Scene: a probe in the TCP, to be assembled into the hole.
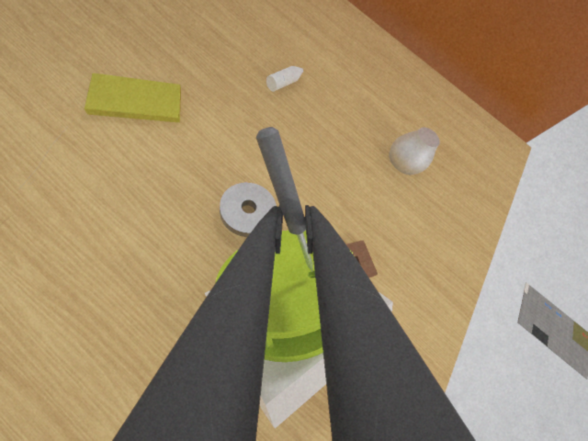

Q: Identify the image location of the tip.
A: [312, 271]
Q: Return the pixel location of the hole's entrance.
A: [312, 274]
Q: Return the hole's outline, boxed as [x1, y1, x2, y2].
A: [307, 270, 317, 277]
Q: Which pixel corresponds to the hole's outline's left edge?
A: [307, 274]
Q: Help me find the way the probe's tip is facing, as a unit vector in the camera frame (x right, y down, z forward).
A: [0.27, 0.82, 0.51]
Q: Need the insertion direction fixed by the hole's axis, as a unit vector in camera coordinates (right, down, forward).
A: [0.13, 0.85, 0.51]
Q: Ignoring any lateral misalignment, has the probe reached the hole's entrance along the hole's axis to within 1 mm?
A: no
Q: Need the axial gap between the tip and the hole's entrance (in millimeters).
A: 5 mm
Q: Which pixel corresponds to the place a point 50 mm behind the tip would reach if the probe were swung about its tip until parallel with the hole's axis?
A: [302, 197]
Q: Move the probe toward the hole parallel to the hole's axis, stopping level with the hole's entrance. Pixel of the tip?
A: [312, 277]
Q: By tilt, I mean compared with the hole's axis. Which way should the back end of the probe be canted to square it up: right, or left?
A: It should be canted right.
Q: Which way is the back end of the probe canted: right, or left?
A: It's canted left.
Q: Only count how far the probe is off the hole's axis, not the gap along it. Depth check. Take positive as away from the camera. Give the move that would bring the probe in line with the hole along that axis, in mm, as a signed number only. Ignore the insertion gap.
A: +3
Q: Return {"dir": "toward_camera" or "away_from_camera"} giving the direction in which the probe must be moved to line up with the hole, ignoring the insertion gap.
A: {"dir": "away_from_camera"}
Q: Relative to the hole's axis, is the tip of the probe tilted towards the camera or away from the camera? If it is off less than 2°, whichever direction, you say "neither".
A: neither
